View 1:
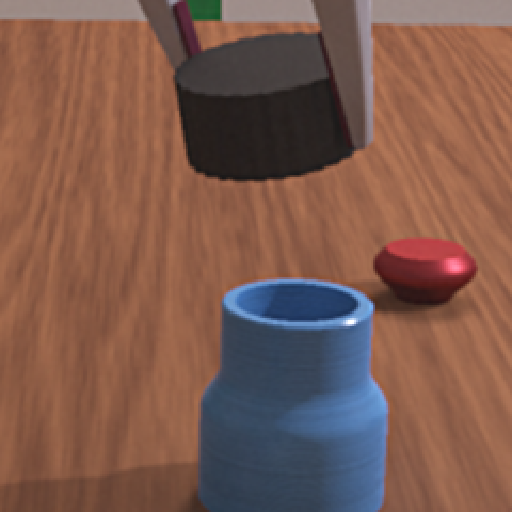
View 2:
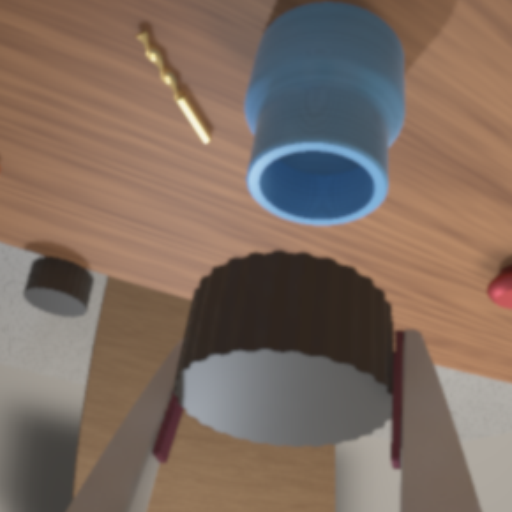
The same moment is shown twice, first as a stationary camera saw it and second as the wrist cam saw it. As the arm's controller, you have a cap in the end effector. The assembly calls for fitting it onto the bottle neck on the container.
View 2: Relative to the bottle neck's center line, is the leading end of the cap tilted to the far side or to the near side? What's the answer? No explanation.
far side

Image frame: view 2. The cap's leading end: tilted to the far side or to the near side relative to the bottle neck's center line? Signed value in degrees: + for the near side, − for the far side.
-11.7

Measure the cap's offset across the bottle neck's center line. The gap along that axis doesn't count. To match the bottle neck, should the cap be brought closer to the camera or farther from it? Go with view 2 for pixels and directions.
Farther

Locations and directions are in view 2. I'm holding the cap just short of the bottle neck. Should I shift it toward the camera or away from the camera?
I should shift it away from the camera.

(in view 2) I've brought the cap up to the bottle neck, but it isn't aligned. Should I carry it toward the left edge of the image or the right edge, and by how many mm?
The right edge, 3.7 mm

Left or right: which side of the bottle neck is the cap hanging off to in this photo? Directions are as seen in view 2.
left

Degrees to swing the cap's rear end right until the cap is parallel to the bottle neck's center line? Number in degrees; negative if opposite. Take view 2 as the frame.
1.2
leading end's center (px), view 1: (276, 146)
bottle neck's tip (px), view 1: (297, 301)
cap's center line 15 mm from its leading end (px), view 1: (268, 92)
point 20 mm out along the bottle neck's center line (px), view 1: (299, 231)
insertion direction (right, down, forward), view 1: [-0.02, 0.94, 0.35]
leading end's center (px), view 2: (291, 317)
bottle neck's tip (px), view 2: (316, 188)
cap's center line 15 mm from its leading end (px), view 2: (286, 374)
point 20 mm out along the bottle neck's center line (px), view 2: (311, 247)
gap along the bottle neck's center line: 45.2 mm
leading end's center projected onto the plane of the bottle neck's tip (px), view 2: (306, 164)
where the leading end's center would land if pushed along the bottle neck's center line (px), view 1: (271, 311)

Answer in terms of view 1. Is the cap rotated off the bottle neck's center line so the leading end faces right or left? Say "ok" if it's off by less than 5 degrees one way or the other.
right
